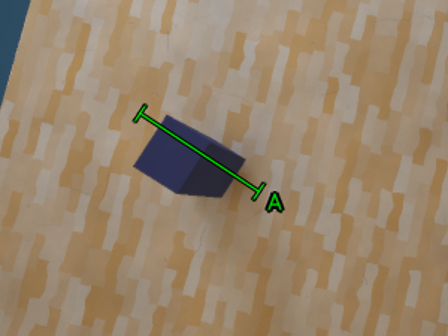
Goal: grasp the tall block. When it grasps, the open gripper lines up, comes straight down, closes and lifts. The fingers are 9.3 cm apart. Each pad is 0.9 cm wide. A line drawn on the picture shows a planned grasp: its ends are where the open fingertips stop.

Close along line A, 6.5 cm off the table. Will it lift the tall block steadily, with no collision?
Yes
